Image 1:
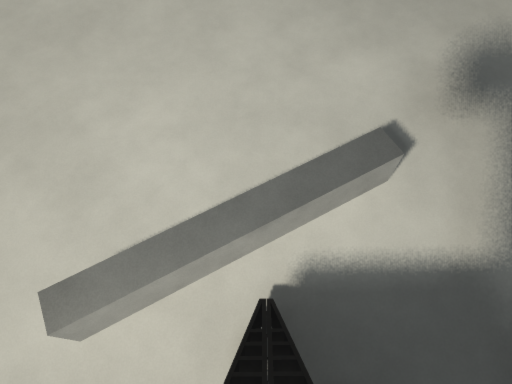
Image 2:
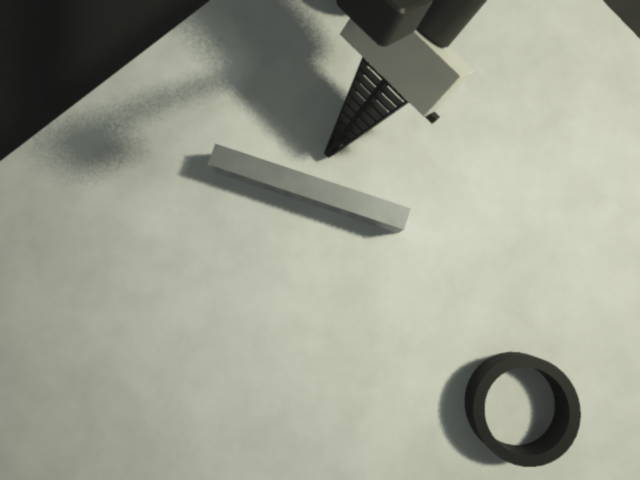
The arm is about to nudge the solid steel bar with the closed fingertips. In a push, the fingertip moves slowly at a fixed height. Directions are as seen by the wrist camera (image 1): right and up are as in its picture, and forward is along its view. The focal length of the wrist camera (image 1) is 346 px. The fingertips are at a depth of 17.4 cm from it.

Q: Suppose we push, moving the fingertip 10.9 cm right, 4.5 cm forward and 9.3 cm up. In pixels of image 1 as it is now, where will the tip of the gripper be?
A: (435, 139)

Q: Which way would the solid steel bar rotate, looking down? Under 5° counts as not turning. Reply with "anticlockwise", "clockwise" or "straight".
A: straight

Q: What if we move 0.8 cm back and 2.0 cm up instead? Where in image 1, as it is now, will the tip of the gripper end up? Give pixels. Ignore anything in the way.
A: (266, 273)
